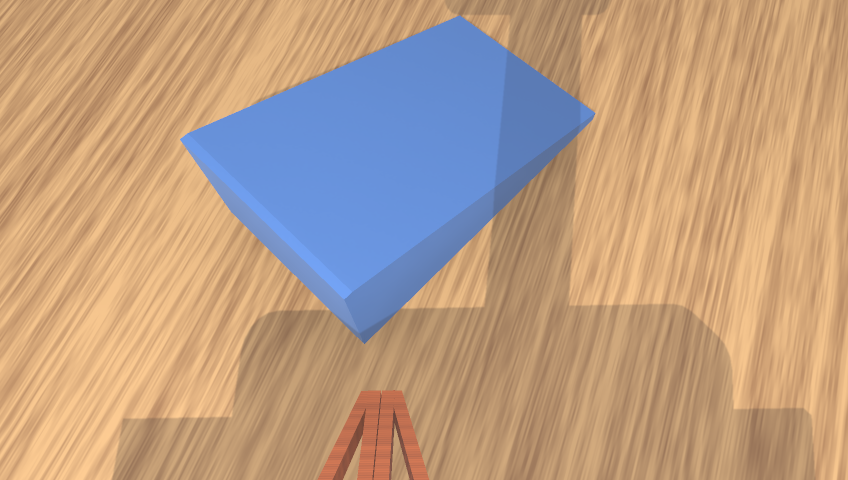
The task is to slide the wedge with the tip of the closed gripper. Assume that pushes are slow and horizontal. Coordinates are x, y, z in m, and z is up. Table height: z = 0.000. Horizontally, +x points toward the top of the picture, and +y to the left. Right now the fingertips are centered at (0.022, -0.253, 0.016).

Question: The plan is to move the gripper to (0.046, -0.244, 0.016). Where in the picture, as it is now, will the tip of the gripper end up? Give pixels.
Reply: (344, 285)

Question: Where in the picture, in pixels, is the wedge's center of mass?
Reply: (381, 171)

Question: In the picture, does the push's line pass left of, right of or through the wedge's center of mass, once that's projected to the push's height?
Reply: Left of it

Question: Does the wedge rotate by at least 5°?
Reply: Yes

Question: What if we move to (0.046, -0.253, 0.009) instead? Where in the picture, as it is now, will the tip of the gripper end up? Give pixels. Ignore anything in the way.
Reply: (387, 294)

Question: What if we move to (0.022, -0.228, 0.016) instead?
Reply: (253, 398)
